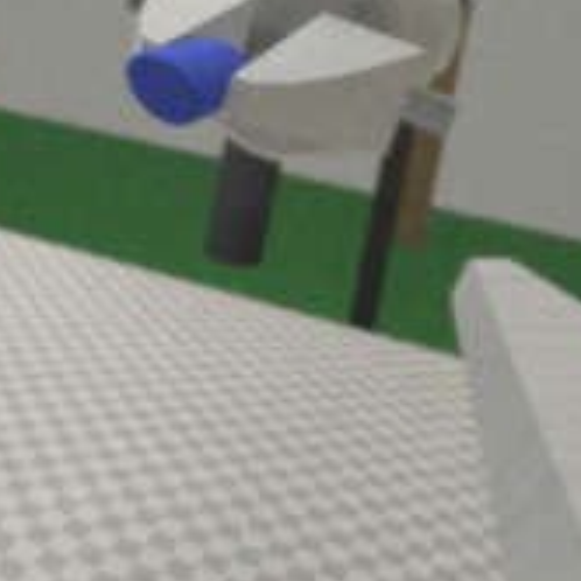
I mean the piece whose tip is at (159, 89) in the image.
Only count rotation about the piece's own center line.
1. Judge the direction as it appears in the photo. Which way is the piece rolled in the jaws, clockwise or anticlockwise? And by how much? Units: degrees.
18° clockwise
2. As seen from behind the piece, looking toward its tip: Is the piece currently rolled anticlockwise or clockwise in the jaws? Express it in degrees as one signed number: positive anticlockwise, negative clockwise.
18
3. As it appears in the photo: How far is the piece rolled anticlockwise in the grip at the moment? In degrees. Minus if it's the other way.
-18
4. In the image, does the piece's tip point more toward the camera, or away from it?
toward
